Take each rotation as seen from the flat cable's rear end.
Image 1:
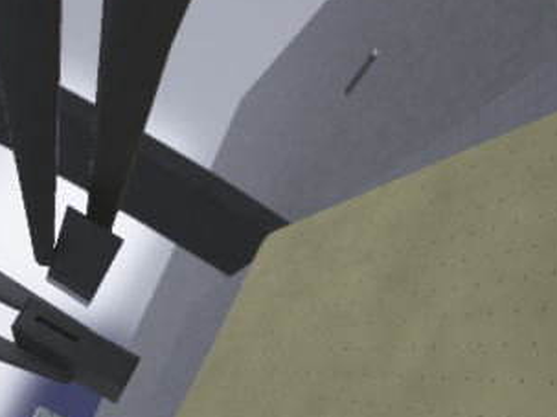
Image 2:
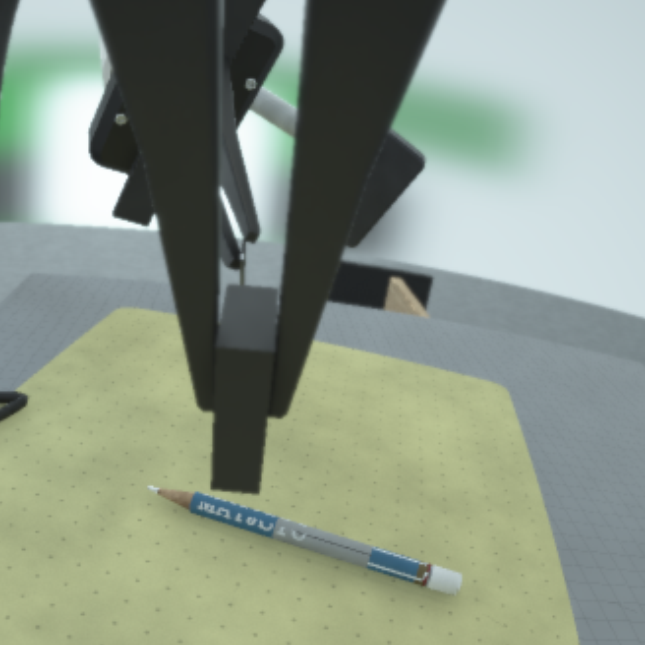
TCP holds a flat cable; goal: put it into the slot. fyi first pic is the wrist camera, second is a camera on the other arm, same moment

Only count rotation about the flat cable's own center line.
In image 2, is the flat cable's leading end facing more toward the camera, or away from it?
toward
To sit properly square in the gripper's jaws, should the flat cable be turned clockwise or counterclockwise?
counterclockwise
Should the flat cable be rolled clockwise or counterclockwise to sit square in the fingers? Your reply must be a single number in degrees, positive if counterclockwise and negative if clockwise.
27
